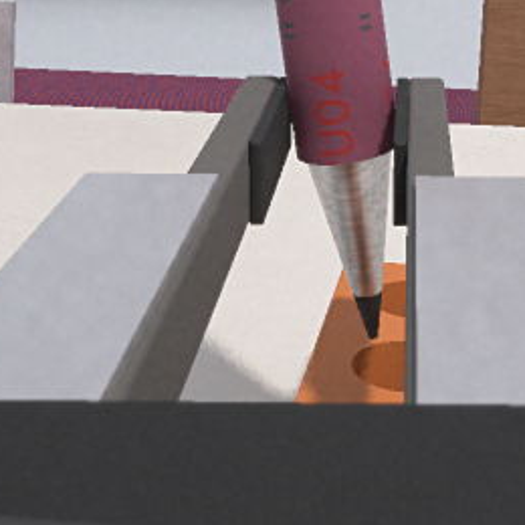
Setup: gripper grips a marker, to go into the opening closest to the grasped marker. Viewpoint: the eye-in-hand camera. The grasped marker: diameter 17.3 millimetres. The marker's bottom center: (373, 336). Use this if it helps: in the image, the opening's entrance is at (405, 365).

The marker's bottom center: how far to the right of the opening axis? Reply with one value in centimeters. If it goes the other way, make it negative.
-0.6
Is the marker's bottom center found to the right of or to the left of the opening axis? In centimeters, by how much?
0.6 cm left
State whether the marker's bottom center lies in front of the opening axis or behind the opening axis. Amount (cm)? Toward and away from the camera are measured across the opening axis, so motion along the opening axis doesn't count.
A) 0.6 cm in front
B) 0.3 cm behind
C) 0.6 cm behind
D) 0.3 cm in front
D
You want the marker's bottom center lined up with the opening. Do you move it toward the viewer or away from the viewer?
Away
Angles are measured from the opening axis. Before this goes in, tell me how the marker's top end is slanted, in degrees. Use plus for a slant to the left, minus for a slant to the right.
+10°
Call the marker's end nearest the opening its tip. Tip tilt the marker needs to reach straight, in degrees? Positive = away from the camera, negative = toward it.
-2°
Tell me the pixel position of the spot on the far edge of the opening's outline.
(405, 341)
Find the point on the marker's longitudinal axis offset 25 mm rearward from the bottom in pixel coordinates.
(354, 196)
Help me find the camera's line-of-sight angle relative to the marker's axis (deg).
64
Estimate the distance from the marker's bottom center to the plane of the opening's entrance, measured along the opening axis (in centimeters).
0.6
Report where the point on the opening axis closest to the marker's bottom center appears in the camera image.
(407, 331)
